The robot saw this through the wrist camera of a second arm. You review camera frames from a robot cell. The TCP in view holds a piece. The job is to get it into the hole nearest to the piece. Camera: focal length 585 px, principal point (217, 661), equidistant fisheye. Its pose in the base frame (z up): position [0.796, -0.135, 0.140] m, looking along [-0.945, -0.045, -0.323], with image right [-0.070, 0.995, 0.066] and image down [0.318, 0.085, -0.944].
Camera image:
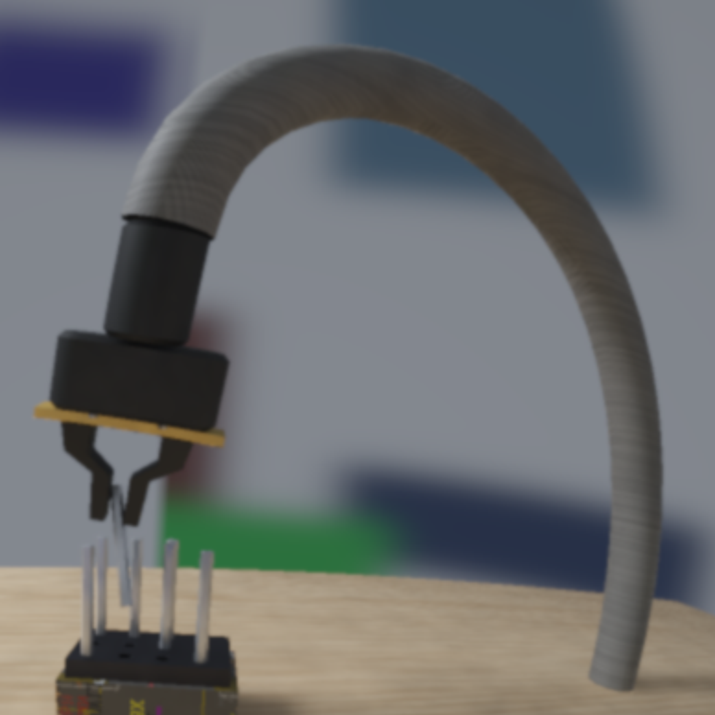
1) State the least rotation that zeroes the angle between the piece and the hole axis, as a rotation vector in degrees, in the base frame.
[-11, 16, 0]

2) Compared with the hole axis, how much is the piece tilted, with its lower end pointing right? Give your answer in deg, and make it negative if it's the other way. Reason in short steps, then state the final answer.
Lower end at (126, 606)
50 mm back along its center line: (118, 514)
If it were straight, that would be at (129, 511)
The difference has a component of 11.5 px left
At about 1.92 px/mm, that's 11.5 / 1.92 = 6.0 mm
Its tail end leans asin(6.0 / 50) = 7° that way, so its lower end points right
Final answer: 7

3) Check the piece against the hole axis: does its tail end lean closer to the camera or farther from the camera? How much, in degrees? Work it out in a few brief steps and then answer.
If it were straight, the piece would be seen about 76° from end-on
It's seen about 94° from end-on
Its tail end leans 94 - 76 = 18° farther from the camera, so its lower end points closer to the camera
Final answer: Farther, 18°

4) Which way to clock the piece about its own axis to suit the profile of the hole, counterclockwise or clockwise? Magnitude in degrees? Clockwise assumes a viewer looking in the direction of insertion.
Unclear from this view: probably between 30° clockwise and 37° counterclockwise. A closer look or another angle would help.

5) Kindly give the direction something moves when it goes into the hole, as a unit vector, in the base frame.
[0.00, 0.00, -1.00]

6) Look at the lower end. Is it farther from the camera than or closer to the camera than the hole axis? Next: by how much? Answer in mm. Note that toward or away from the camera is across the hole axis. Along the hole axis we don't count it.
Hard to tell from this view: probably between 8.0 mm closer and 6.0 mm farther. I'd look again from closer, or from another side.

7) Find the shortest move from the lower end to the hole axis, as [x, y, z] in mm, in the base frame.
[3.1, 0.1, 0.0]

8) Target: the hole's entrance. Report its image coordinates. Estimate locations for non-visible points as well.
(124, 655)

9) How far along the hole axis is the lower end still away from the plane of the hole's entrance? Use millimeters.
26.1 mm

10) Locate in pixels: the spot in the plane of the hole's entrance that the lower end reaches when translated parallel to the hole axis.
(125, 654)

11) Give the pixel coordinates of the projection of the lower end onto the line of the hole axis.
(125, 608)
